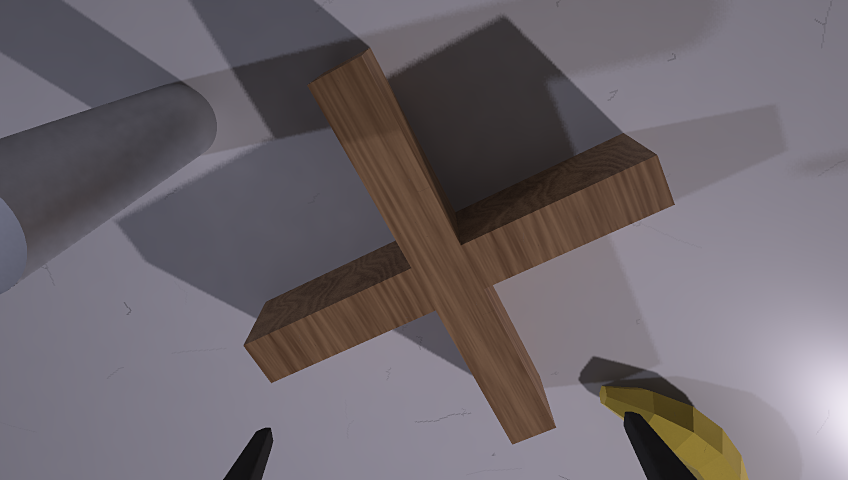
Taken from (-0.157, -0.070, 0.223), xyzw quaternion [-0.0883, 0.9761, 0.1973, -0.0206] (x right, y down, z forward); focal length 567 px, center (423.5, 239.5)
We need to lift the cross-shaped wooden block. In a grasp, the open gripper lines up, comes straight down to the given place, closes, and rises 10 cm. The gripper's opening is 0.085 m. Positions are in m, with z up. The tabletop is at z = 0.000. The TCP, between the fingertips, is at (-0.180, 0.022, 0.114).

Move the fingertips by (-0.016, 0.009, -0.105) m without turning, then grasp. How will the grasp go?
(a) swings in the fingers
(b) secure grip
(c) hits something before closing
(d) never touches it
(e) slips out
c
